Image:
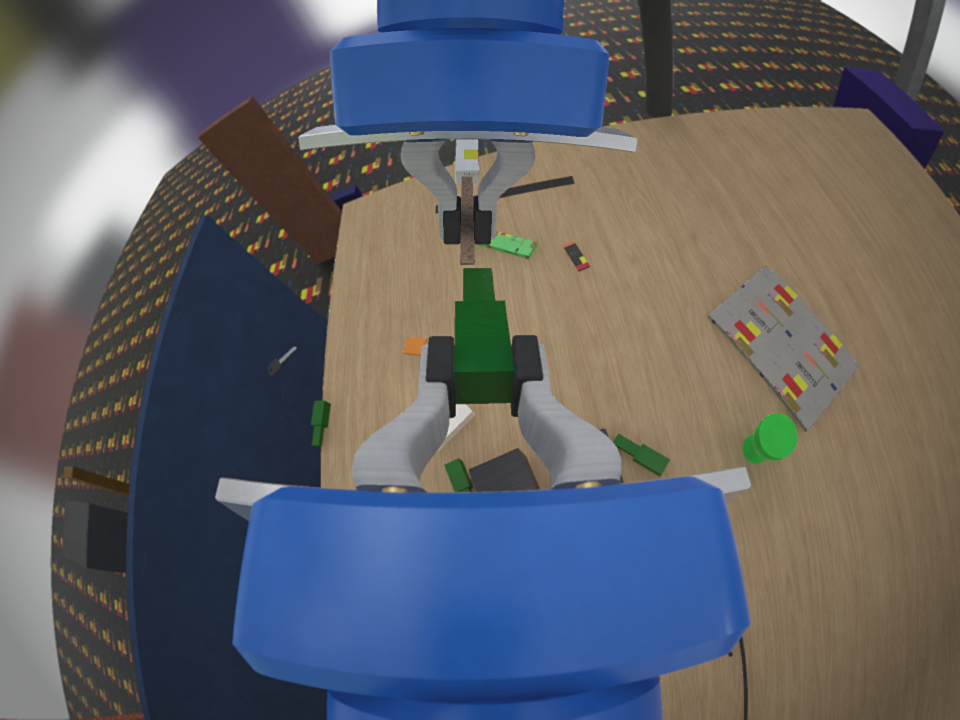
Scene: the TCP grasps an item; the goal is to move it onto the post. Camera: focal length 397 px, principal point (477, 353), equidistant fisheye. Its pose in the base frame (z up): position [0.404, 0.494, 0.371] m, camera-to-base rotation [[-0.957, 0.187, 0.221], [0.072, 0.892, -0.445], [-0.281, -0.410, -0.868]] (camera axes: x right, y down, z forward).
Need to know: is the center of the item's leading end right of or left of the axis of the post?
Right
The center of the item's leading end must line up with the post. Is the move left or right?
Left
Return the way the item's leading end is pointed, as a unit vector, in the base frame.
[0.05, -0.95, -0.31]
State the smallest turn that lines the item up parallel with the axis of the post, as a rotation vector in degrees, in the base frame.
[-8, 1, -3]
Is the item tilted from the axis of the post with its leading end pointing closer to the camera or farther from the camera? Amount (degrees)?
9 degrees farther
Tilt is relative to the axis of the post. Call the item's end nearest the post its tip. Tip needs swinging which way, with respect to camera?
Toward the camera.
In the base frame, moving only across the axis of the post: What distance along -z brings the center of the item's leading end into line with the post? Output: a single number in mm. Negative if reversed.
-2
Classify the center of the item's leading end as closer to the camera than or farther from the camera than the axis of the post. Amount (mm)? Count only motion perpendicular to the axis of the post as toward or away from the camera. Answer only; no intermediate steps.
1 mm farther
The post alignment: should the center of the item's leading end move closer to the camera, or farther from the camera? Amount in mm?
1 mm closer
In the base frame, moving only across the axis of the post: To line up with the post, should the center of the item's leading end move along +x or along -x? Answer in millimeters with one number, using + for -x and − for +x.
-3
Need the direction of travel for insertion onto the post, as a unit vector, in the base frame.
[0.00, -0.98, -0.17]
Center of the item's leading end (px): (477, 275)
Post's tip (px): (467, 264)
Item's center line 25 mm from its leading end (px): (479, 319)
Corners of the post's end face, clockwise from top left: (461, 262), (473, 262), (473, 265), (461, 265)
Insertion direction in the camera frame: [-0.02, -0.81, 0.59]
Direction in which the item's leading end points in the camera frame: [-0.03, -0.71, 0.70]
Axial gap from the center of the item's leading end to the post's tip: 6 mm
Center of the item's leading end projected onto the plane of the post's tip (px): (477, 265)
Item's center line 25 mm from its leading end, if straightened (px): (479, 327)
